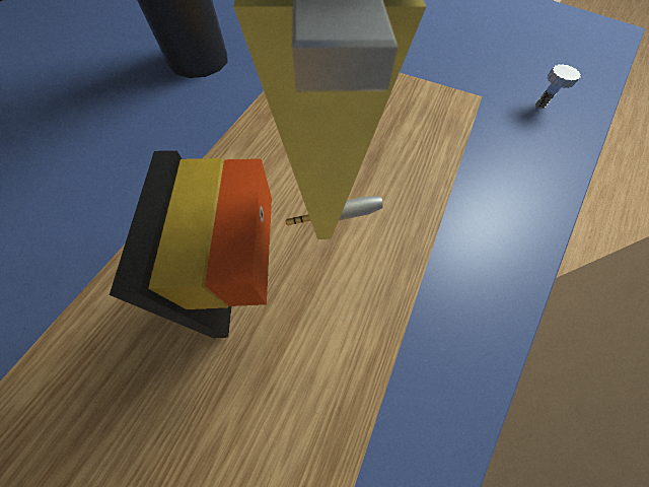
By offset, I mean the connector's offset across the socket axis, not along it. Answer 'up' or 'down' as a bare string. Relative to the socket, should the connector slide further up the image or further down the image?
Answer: up
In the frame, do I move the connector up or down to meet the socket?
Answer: up
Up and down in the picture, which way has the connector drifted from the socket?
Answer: Down
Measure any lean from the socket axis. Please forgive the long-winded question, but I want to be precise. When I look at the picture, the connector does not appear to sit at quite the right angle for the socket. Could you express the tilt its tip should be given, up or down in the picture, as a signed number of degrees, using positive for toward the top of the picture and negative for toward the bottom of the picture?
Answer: +10°
